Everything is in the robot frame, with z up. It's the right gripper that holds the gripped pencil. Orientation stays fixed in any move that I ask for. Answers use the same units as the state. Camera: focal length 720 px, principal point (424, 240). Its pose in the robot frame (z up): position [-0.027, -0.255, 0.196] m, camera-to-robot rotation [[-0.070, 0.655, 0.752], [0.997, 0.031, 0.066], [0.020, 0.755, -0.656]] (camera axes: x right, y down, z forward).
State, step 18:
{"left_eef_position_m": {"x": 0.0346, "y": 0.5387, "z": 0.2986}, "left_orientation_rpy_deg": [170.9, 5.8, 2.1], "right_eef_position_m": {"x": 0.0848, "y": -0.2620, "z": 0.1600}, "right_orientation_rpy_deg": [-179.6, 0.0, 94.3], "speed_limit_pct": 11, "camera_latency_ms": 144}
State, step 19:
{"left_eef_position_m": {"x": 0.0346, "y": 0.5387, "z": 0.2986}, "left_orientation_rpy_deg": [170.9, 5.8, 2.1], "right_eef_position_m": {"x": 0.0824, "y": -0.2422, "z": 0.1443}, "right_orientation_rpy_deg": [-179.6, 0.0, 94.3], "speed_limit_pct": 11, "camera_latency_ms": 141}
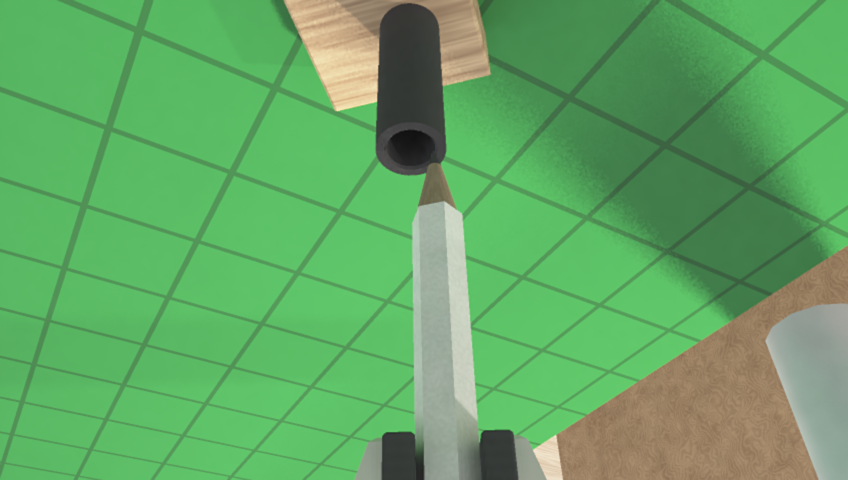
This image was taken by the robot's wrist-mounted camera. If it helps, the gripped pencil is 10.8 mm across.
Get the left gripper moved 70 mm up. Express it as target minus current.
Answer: {"x": 0.0000, "y": 0.0000, "z": 0.0700}
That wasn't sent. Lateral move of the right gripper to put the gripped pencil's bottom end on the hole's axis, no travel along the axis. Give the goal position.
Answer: {"x": 0.0832, "y": -0.2474, "z": 0.1443}
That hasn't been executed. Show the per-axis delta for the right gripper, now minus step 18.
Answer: {"x": -0.0024, "y": 0.0198, "z": -0.0157}
